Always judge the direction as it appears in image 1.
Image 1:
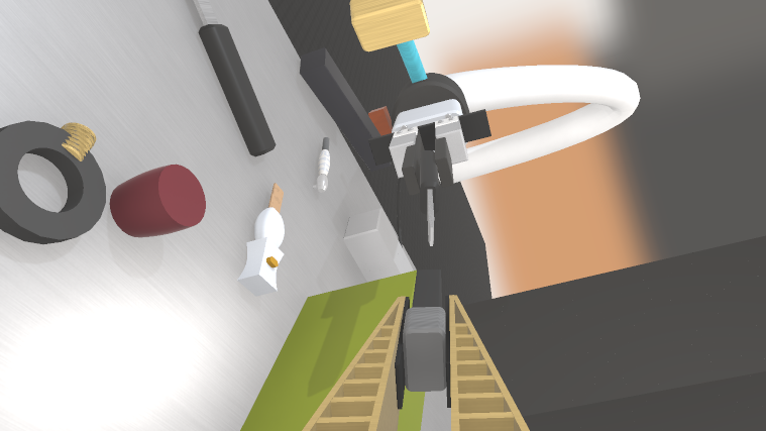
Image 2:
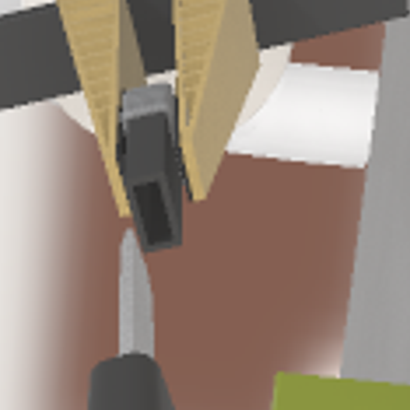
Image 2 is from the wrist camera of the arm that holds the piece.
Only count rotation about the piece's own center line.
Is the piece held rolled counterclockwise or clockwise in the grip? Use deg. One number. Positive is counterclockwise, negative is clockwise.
-16.2
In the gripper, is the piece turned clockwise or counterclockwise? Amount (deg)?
Clockwise, 16.2°
